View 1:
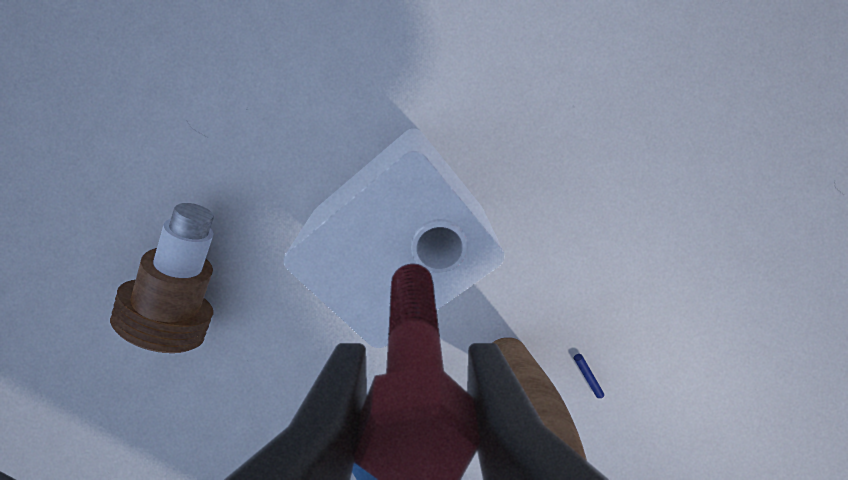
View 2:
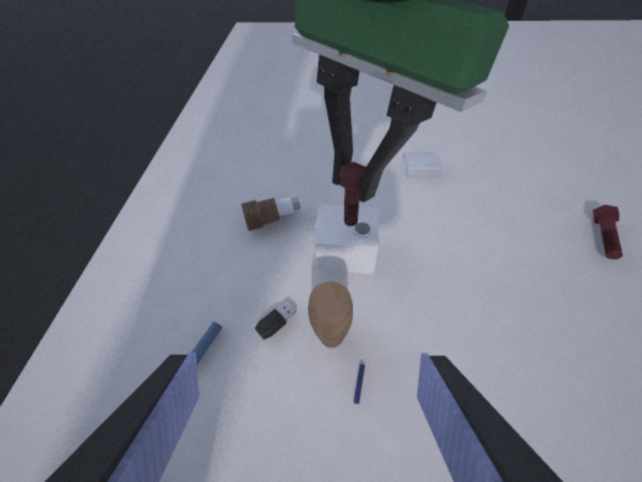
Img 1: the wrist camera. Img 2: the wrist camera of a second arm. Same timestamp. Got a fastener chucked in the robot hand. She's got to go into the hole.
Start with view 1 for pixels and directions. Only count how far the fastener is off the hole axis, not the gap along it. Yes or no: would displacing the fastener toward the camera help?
Yes
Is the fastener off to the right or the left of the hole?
It's off to the left.
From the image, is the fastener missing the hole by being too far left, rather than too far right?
Yes
